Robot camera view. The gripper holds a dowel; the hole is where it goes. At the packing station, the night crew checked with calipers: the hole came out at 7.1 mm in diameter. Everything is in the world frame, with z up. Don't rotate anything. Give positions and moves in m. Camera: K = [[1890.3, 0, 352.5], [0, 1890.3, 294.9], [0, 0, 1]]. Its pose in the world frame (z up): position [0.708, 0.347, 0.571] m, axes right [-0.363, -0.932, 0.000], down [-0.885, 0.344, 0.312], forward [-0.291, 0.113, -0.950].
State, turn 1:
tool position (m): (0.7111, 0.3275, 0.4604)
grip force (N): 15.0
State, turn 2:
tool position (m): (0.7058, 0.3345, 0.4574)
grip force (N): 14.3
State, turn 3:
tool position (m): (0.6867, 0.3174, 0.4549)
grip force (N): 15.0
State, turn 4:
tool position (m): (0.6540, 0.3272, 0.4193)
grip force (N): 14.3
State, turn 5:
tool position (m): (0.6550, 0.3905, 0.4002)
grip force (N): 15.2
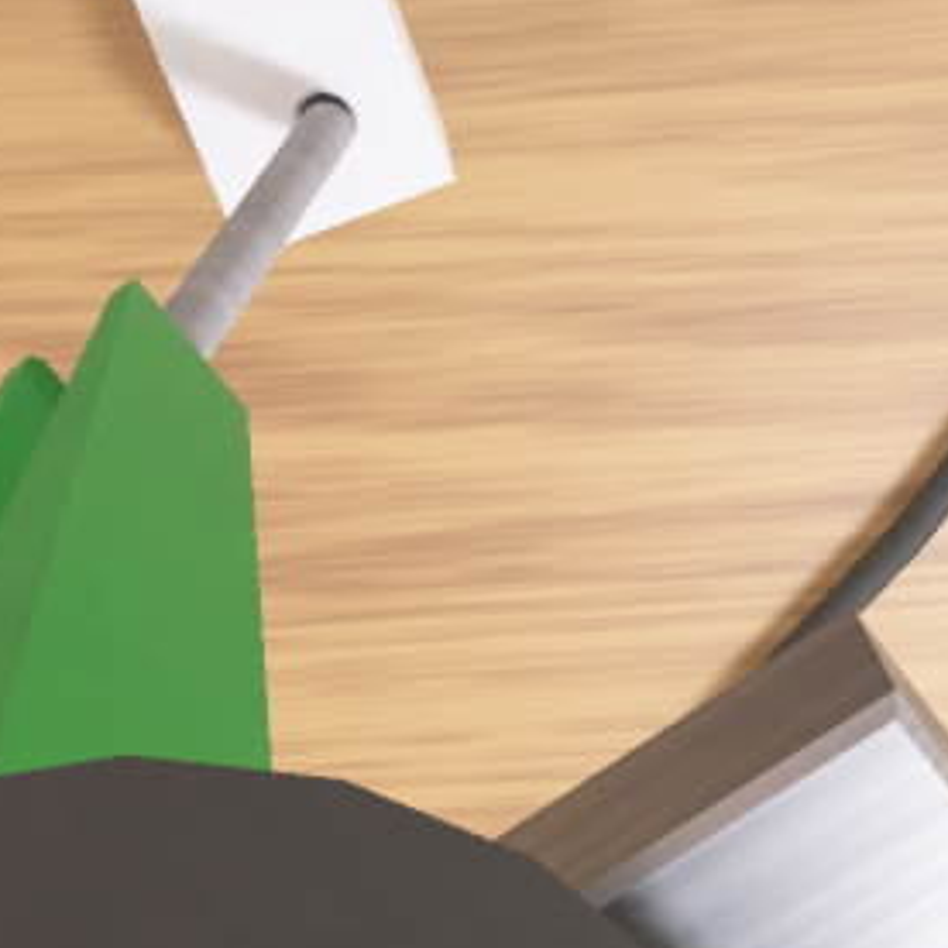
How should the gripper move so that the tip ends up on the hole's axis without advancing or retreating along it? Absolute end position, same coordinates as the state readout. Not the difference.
(0.6552, 0.3912, 0.4002)
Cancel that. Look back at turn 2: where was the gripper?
(0.7058, 0.3345, 0.4574)
